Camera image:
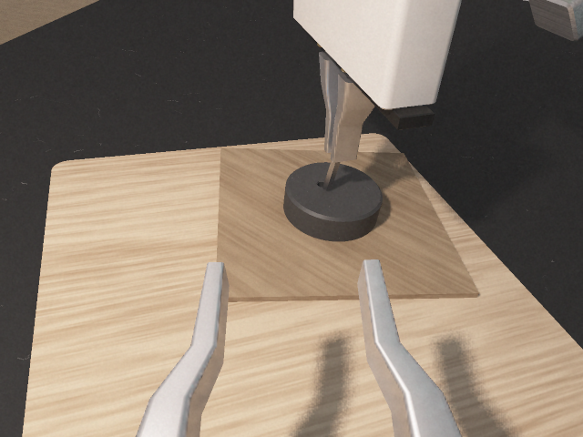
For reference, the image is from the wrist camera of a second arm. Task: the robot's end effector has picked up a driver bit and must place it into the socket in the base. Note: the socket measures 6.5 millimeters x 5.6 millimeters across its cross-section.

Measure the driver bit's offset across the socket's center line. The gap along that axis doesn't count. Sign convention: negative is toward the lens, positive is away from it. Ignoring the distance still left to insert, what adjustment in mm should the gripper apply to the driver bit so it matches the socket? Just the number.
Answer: 4.6
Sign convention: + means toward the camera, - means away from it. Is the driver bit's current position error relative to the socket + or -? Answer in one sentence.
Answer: The error is +.
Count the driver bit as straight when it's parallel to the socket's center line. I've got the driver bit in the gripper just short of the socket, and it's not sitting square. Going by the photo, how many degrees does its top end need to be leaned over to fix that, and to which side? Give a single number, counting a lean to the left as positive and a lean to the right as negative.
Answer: 7°
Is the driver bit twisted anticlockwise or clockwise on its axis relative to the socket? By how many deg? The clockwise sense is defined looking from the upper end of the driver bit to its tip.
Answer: Unclear from this view: somewhere between 14° clockwise and 28° anticlockwise. A closer look or another angle would help.
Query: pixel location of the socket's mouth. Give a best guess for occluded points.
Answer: x=322, y=183
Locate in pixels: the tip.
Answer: x=326, y=188
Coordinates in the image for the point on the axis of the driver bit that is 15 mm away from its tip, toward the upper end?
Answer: x=333, y=168
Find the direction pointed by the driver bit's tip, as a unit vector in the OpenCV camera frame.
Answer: [-0.22, 0.76, 0.62]
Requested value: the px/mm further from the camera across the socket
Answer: 0.9
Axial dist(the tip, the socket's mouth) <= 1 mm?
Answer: yes
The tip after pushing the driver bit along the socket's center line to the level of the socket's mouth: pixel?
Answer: x=326, y=189
